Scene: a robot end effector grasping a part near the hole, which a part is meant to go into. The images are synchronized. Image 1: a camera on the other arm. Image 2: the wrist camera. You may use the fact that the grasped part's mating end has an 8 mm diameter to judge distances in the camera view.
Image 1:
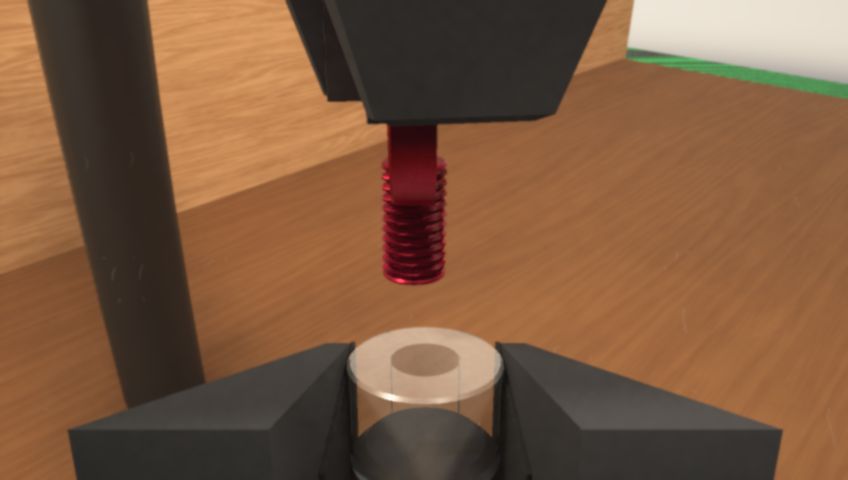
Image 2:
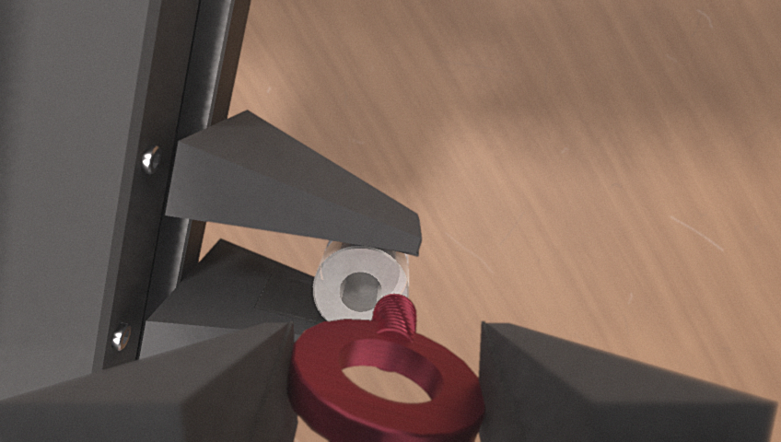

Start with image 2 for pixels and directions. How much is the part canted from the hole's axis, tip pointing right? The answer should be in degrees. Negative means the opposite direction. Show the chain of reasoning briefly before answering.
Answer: Tip at (395,312)
30 mm back along its center line: (383,408)
If it were straight, that would be at (391,408)
The difference has a component of 7.9 px left
At about 7.54 px/mm, that's 7.9 / 7.54 = 1.0 mm
Its tail end leans asin(1.0 / 30) = 2° that way, so its tip points right
So: 2

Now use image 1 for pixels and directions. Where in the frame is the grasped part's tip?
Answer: (413,274)

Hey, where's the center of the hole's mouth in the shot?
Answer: (425,359)

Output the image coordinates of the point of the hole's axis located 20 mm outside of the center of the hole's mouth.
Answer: (425,195)

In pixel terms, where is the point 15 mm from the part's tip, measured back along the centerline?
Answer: (414,155)

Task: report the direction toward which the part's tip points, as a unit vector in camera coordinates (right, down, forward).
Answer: [-0.01, 0.94, 0.34]

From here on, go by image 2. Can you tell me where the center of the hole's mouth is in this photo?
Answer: (360,292)

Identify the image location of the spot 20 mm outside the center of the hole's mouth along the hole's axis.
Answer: (352,340)

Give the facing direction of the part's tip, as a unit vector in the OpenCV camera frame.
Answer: [0.05, -0.29, 0.96]

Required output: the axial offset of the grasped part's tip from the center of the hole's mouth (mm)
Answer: 8.3 mm

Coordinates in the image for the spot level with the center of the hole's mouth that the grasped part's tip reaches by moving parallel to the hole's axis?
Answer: (395,294)

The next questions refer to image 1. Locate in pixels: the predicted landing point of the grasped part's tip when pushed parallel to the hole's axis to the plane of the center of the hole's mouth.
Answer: (414,334)

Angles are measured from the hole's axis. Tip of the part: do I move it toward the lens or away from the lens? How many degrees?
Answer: Toward the lens, 2°

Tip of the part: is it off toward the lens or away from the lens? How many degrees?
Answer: Away from the lens, 2°

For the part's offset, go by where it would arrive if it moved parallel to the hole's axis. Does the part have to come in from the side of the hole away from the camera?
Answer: Yes

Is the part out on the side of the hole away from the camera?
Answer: Yes
